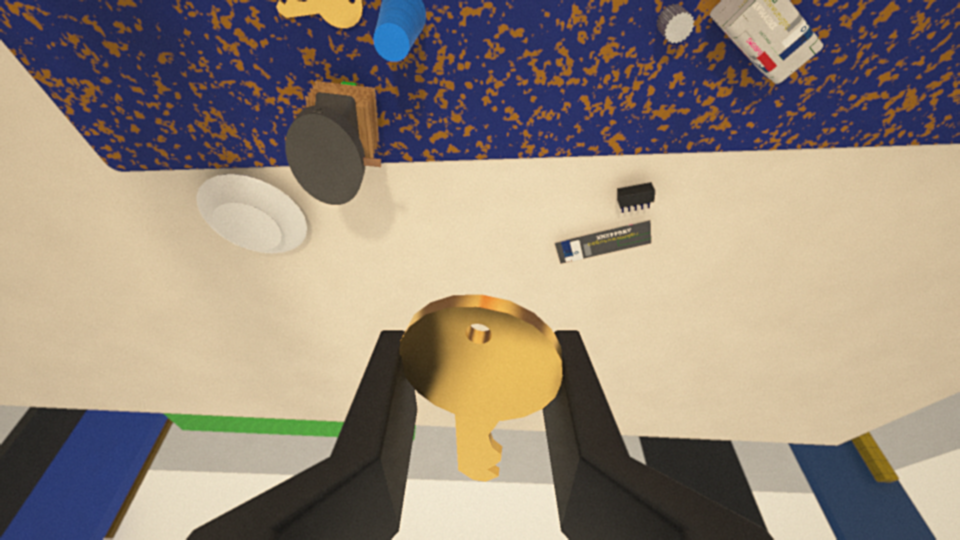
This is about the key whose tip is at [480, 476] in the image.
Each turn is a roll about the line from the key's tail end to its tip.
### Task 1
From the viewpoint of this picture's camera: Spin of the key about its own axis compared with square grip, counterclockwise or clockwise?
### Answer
Clockwise

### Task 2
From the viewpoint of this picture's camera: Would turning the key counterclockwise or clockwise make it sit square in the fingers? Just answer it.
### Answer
Counterclockwise
